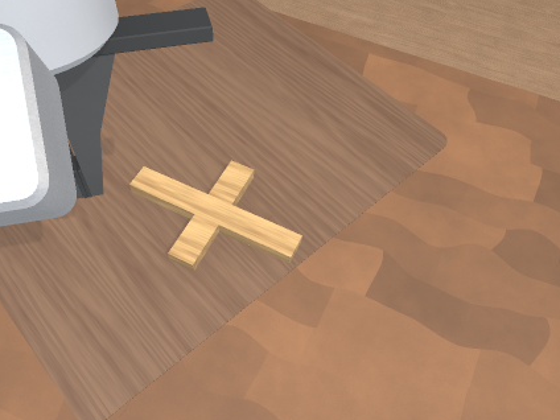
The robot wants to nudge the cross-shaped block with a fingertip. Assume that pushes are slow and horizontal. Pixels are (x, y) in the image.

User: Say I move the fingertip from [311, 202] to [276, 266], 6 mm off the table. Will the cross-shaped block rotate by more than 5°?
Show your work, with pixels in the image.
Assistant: In the image, it goes mostly down.
The center of mass is at [213, 213].
The push's line passes right of the center of mass.
Pushing down, right of the center of mass, turns it clockwise.
Answer: Yes.
